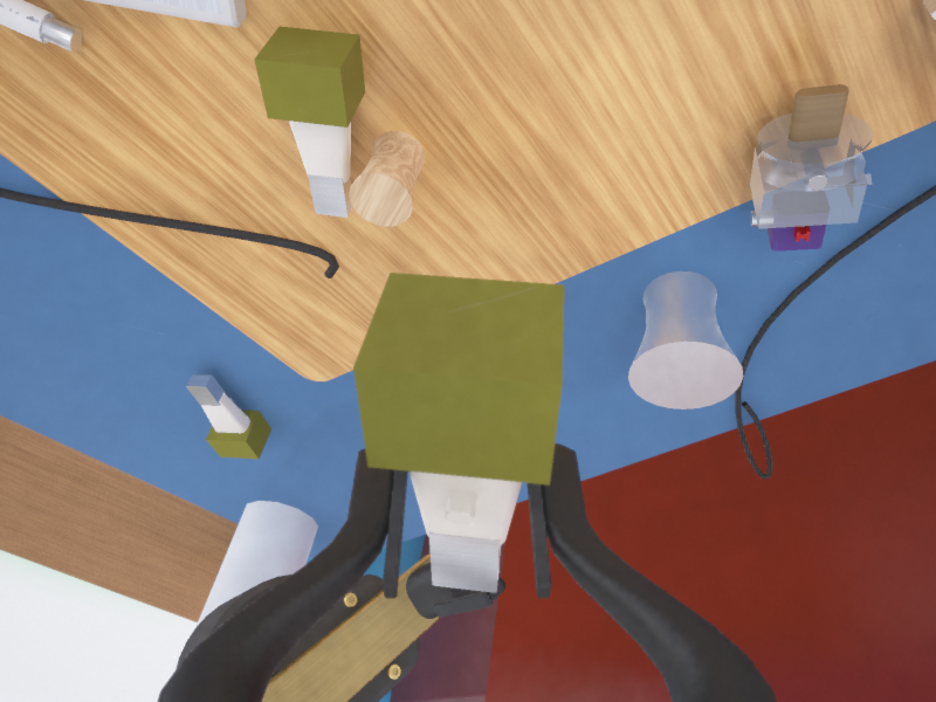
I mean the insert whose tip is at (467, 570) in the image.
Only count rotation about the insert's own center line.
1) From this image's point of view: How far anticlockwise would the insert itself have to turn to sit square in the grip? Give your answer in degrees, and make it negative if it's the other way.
7
